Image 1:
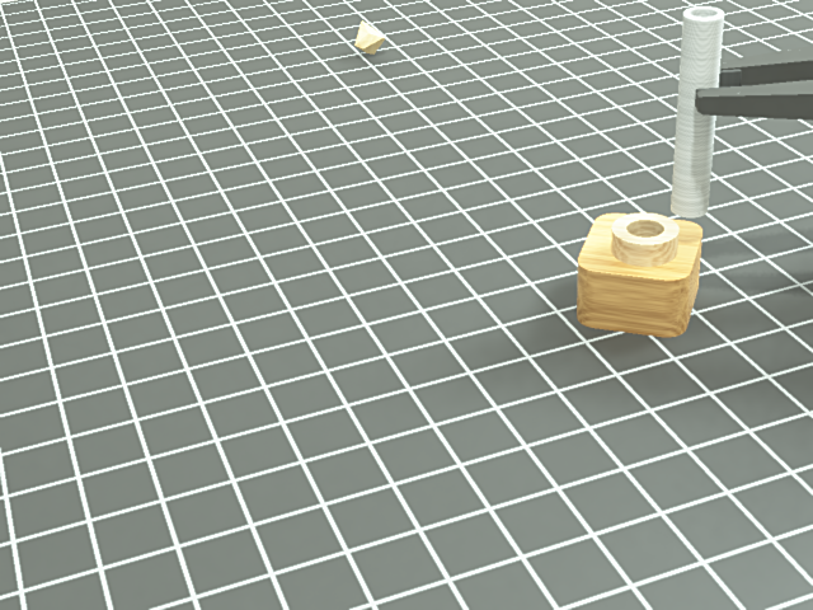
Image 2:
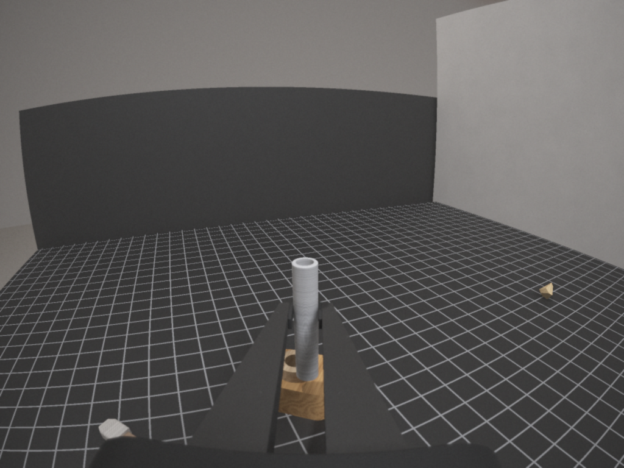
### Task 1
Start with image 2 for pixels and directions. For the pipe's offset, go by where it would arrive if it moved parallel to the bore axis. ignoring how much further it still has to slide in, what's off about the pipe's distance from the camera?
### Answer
it's too close
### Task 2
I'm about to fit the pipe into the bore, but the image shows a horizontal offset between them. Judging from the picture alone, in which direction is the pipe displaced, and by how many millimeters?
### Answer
Right, 7.9 mm.
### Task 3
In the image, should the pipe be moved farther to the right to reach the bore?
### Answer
No
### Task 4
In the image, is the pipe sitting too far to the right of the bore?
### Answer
Yes
